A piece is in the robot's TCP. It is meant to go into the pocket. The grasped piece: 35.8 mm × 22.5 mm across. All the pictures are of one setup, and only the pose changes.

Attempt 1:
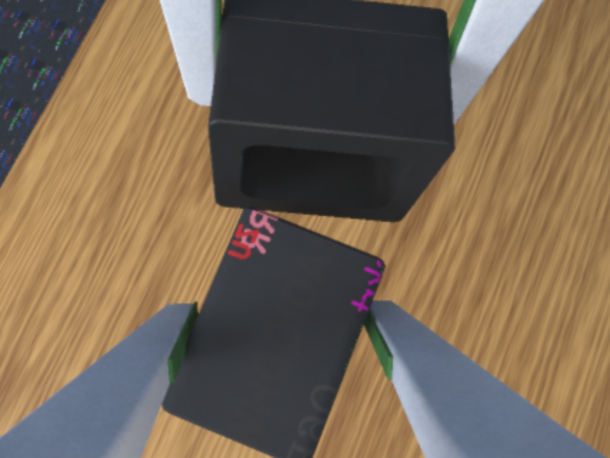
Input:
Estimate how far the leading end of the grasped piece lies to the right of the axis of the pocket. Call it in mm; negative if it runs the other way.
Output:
-1

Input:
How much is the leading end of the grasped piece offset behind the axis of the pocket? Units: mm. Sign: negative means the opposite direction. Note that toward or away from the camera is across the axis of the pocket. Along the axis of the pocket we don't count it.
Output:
9

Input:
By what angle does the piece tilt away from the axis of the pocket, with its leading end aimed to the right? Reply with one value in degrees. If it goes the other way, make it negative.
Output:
19

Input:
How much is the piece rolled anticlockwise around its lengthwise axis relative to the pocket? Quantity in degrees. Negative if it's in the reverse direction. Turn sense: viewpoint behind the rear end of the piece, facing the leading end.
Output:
0
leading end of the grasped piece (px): [312, 240]
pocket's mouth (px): [319, 180]

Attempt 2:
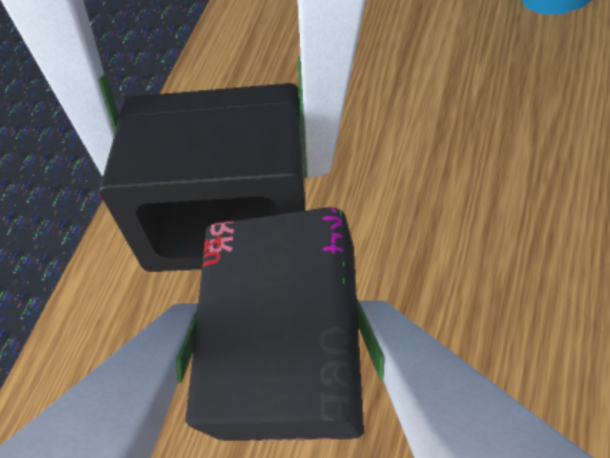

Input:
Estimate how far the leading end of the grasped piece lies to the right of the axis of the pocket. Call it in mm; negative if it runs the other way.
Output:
19

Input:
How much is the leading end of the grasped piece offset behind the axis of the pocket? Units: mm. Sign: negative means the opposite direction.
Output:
-5

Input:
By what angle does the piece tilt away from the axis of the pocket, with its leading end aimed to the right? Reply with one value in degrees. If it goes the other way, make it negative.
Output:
1

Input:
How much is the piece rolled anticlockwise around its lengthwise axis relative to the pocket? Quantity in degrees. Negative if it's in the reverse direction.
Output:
10
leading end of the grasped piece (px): [281, 237]
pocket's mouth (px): [212, 230]
